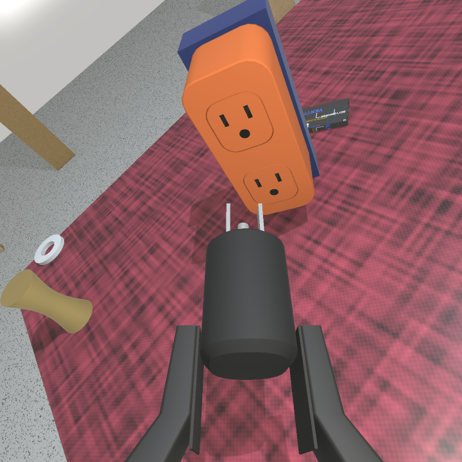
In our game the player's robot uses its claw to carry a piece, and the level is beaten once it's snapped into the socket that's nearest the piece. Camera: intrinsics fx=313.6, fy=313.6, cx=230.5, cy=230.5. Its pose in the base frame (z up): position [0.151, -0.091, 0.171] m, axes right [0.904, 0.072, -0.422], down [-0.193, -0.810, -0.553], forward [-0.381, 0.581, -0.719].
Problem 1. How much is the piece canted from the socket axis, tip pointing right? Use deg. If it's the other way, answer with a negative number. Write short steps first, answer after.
Tip at [243, 216]
50 mm back along its center line: [247, 333]
If it were straight, that would be at [239, 335]
The difference has a component of 7.9 px right
At about 3.08 px/mm, that's 7.9 / 3.08 = 2.6 mm
Its tail end leans asin(2.6 / 50) = 3° that way, so its tip points left
Answer: -3
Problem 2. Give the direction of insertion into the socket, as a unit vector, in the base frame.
[-0.02, 1.00, 0.00]
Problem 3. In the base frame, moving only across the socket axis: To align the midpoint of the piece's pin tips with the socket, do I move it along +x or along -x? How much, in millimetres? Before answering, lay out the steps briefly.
Move right ≈ -3.4 mm, along [0.90, 0.02, -0.43]
Move to the far side ≈ -7.4 mm, along [-0.43, -0.01, -0.90]
x: -3.4 × 0.9 + -7.4 × -0.43 = 0.1 mm
Answer: 0.1 mm +x
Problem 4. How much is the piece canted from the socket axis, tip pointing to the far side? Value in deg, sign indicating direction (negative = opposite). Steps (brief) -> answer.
If it were straight, the piece would be seen about 51° from end-on
It's seen about 49° from end-on
Its tail end leans 51 - 49 = 2° to the near side, so its tip points to the far side
Answer: 2
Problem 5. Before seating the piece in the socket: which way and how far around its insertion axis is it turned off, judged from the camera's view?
clockwise 25°
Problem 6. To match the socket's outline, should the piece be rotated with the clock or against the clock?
against
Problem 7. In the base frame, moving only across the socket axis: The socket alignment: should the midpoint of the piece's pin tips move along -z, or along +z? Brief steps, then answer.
Move right ≈ -3.4 mm, along [0.90, 0.02, -0.43]
Move to the far side ≈ -7.4 mm, along [-0.43, -0.01, -0.90]
z: -3.4 × -0.43 + -7.4 × -0.9 = 8.1 mm
Answer: +z
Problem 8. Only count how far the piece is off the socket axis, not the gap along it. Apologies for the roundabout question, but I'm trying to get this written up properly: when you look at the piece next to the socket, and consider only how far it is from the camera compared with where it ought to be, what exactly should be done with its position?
Move it closer to the camera
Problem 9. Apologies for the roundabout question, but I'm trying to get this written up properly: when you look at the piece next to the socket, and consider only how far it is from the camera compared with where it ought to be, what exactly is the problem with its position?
It's too far from the camera
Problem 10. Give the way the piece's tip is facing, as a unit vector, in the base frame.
[-0.08, 1.00, -0.01]
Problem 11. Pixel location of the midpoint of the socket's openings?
[240, 124]
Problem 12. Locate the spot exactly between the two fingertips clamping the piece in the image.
[247, 338]
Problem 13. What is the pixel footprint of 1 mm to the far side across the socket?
1.7
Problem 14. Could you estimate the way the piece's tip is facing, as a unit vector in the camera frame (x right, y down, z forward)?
[0.00, -0.79, 0.62]
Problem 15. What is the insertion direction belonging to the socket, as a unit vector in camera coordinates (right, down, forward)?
[0.05, -0.81, 0.59]
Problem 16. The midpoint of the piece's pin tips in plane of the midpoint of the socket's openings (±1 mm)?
No
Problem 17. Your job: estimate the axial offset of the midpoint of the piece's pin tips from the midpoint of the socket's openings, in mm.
53.0
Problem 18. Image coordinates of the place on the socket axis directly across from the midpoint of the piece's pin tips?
[235, 204]
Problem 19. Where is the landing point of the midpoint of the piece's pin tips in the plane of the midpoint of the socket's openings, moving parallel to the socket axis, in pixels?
[246, 137]
